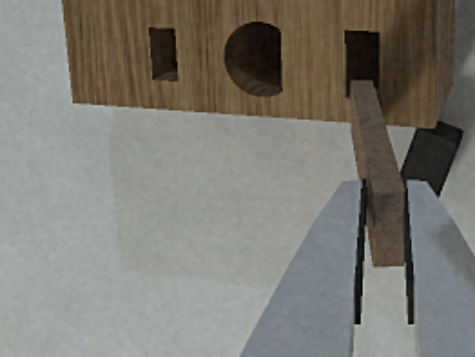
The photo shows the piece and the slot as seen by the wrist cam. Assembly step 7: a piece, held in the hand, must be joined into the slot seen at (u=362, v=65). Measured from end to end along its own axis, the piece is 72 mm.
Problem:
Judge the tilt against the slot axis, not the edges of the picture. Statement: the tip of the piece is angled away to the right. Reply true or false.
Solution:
false
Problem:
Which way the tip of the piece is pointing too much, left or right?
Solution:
It points too much to the left.
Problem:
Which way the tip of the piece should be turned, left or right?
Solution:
It should be turned to the right.
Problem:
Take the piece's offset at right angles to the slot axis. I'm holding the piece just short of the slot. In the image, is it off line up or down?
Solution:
down
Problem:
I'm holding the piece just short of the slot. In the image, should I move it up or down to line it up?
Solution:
up
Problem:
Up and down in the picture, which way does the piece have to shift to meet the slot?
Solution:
Up
